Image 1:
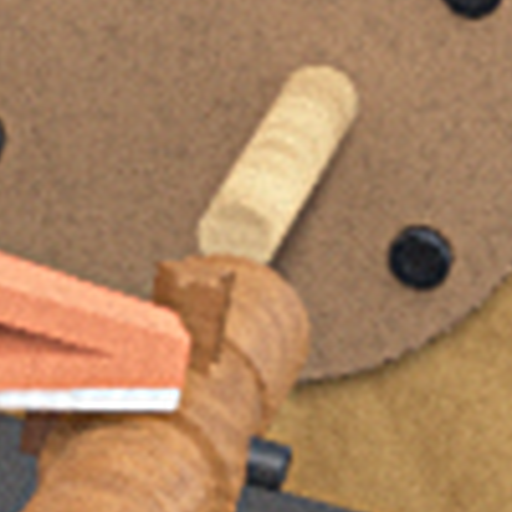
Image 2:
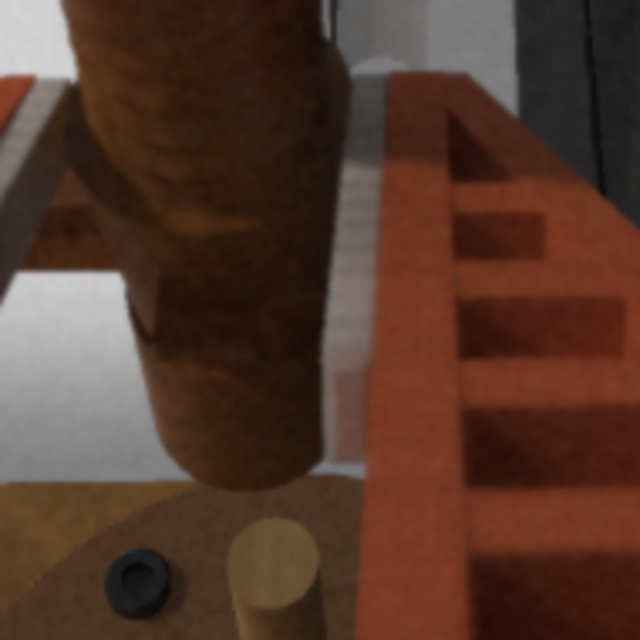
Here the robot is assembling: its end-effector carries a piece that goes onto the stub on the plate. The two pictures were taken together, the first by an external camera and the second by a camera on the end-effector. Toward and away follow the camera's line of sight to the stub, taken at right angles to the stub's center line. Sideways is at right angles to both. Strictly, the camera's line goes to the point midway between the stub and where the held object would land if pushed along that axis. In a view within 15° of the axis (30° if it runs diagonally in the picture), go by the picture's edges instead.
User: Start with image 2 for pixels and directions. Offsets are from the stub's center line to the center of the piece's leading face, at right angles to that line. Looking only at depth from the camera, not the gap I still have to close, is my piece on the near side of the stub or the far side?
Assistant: It's on the far side.
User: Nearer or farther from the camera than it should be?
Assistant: farther
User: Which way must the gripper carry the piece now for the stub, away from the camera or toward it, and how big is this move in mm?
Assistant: Toward the camera, 4.2 mm.
